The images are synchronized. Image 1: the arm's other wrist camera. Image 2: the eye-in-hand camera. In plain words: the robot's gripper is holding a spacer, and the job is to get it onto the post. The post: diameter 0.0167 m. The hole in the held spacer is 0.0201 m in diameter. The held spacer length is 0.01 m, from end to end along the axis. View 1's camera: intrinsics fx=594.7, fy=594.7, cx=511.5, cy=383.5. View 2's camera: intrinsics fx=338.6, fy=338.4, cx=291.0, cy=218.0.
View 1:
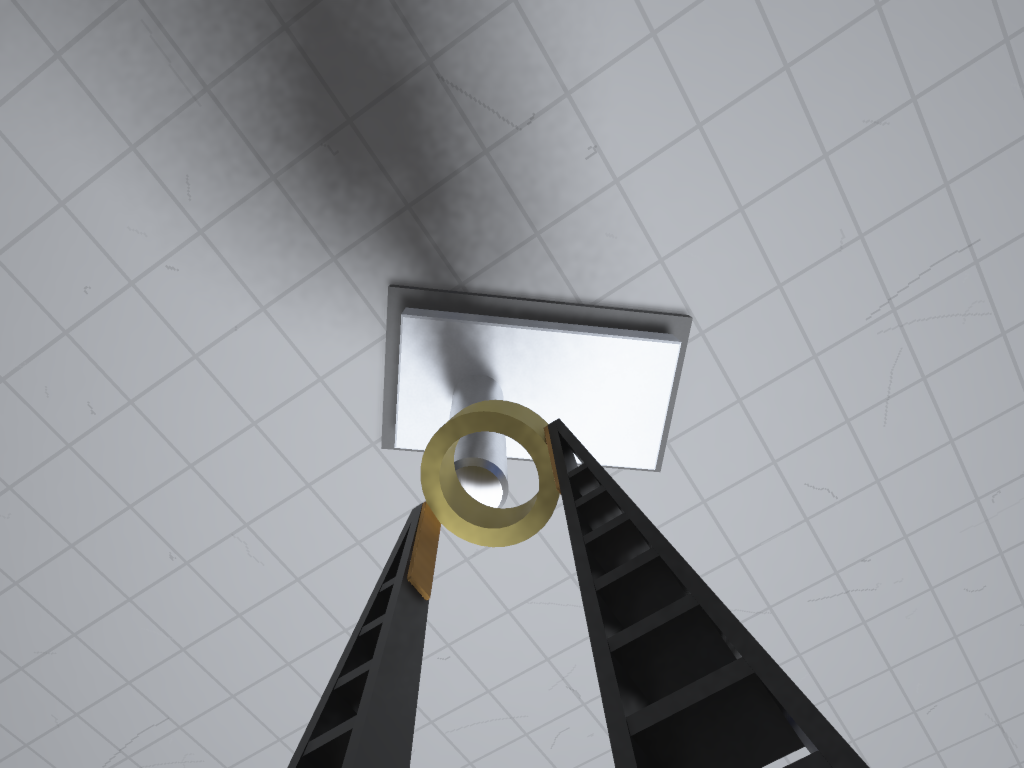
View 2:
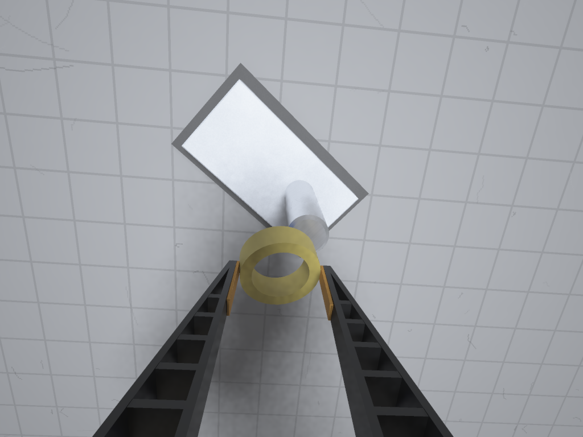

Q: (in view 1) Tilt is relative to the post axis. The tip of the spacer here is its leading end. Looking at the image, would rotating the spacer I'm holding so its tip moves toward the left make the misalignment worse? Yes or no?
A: No

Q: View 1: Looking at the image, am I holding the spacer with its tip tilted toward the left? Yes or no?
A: No

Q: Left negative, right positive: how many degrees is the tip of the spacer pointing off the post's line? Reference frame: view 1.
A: 13°

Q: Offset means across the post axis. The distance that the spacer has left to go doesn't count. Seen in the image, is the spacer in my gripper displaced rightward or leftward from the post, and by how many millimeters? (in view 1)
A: Rightward, 6 mm

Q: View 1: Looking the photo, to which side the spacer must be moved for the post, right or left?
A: Left

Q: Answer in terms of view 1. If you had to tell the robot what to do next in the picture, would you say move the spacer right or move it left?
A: I'd say move it left.

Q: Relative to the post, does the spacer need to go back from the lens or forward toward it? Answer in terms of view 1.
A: Back from the lens, 11 mm.

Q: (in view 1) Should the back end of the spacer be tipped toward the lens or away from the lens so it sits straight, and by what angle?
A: Away from the lens, 7°

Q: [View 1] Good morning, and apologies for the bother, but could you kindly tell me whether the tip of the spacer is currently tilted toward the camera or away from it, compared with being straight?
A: Away

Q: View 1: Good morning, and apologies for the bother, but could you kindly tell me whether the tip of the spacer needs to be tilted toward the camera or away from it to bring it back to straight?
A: Toward
